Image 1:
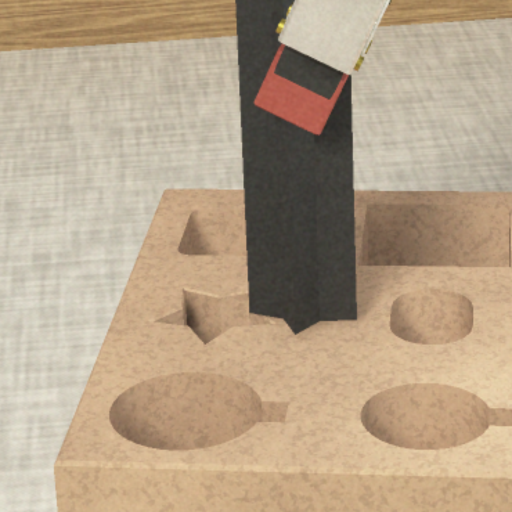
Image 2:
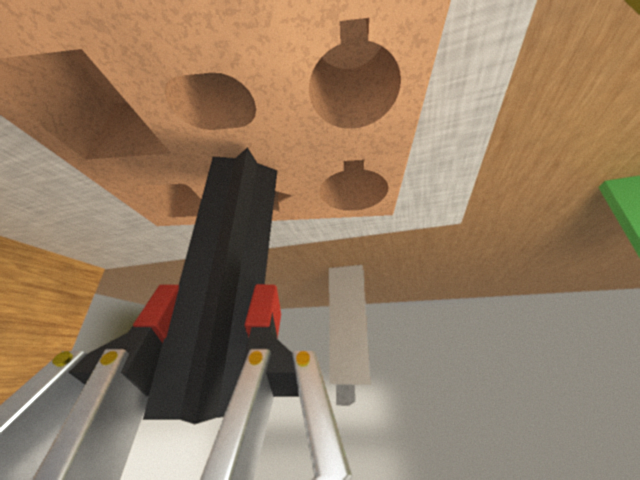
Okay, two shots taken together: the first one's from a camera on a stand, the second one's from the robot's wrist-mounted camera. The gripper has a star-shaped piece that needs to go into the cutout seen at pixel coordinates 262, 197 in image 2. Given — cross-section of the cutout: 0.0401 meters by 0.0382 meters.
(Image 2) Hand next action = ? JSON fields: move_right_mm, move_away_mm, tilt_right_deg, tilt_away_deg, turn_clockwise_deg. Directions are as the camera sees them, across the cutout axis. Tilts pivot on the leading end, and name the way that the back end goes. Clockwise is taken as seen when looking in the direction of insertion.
{"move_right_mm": 12.4, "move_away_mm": 27.8, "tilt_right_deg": 0, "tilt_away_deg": 0, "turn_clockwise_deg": -6}
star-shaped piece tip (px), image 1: [306, 308]
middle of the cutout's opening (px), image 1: [214, 312]
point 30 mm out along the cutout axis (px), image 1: [210, 229]
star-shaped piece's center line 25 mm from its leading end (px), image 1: [303, 238]
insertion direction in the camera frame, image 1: [0.04, 0.95, 0.32]
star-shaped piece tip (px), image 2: [245, 170]
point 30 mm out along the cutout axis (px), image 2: [256, 236]
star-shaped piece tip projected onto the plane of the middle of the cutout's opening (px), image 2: [246, 167]
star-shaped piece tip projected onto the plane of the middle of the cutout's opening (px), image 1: [306, 314]
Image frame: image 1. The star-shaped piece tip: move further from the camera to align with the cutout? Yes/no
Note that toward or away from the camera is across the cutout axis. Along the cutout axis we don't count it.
yes
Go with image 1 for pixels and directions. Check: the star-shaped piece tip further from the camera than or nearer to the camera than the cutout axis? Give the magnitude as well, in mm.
4.3 mm nearer
